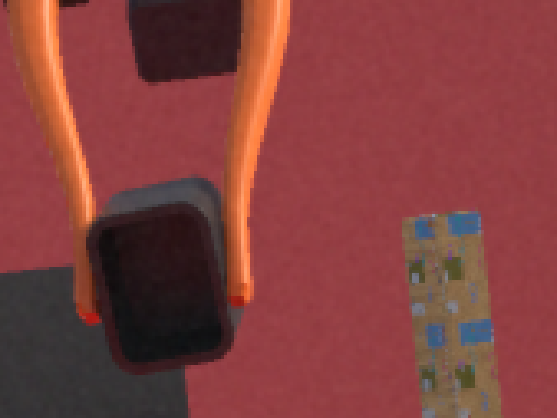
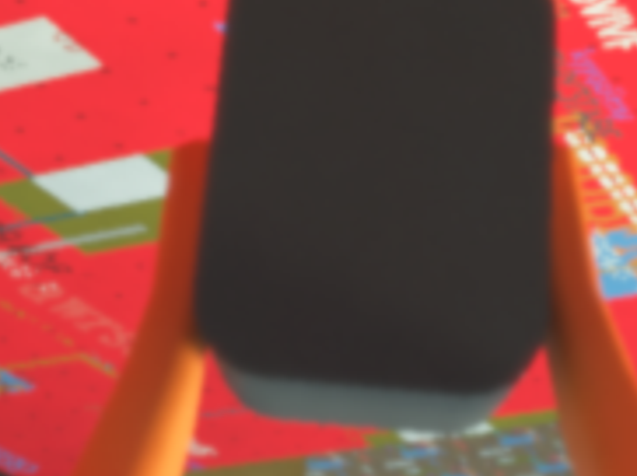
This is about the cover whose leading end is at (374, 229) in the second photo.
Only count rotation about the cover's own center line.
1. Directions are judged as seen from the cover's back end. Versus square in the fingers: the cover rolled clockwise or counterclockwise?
Clockwise

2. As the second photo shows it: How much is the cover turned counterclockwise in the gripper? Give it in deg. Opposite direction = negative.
-5
